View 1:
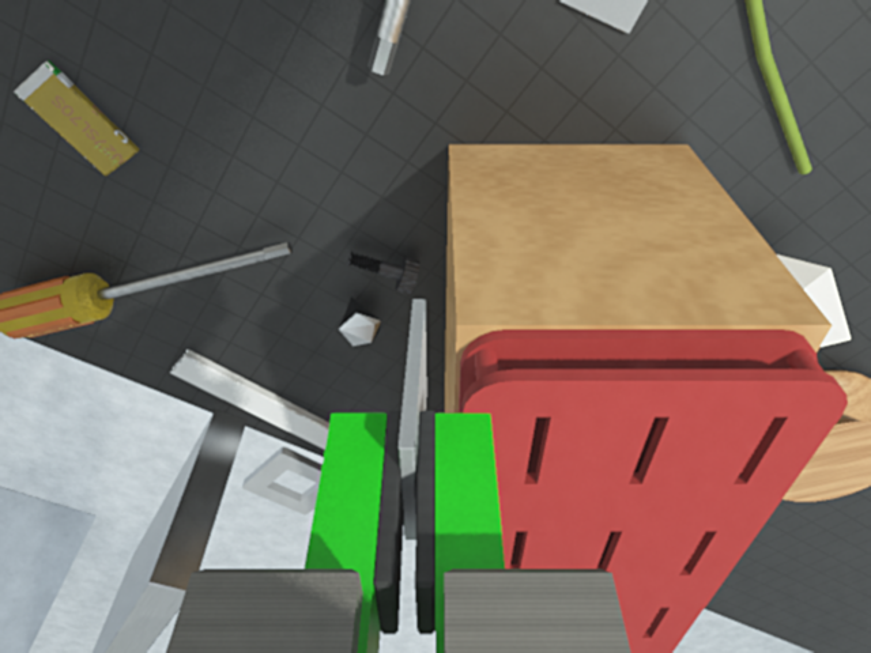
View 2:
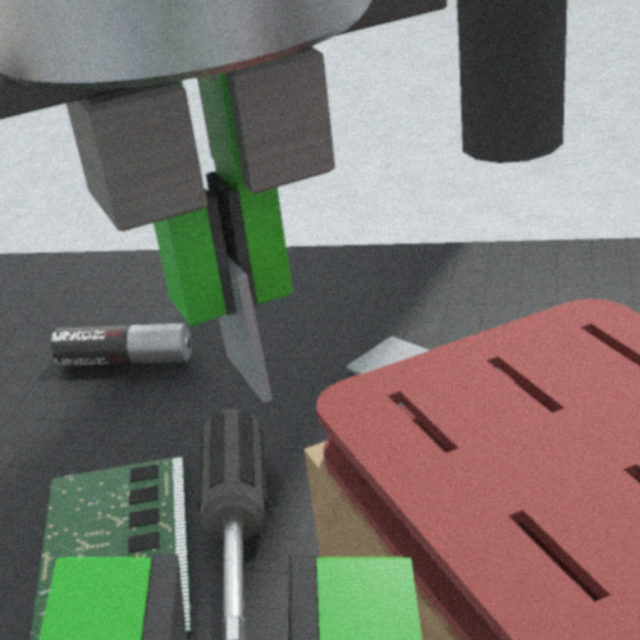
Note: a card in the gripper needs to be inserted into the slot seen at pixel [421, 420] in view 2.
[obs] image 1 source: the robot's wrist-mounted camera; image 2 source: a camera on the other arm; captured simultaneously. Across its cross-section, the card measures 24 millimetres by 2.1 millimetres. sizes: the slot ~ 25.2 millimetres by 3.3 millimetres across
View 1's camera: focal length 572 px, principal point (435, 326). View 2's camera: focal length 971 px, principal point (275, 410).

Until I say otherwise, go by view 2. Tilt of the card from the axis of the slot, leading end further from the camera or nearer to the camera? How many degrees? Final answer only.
1 deg further

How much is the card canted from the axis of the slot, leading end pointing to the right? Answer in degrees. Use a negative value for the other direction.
2

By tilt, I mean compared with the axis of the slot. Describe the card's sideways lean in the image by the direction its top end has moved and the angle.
Left, 2°

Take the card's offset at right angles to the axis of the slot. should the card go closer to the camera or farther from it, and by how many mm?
closer to the camera, 23 mm

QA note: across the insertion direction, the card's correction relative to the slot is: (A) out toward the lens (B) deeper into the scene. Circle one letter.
A

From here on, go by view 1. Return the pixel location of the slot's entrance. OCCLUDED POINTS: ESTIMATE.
(536, 452)

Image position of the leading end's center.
(420, 348)

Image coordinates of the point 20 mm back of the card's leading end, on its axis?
(413, 433)

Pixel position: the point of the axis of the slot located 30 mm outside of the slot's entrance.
(557, 581)

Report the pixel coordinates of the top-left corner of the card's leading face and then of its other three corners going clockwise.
(413, 298), (425, 298), (426, 392), (416, 392)

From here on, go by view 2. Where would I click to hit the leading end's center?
(249, 377)

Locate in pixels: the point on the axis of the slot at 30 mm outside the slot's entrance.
(413, 296)

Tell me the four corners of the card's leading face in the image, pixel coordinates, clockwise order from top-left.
(227, 356), (235, 354), (272, 400), (263, 403)

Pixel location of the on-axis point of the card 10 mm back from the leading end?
(241, 341)

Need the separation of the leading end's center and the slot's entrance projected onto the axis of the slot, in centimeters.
0.2

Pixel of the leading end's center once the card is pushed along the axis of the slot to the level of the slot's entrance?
(250, 384)

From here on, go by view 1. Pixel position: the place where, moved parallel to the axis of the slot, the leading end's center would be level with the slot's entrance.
(420, 342)

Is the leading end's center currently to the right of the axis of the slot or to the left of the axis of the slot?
left
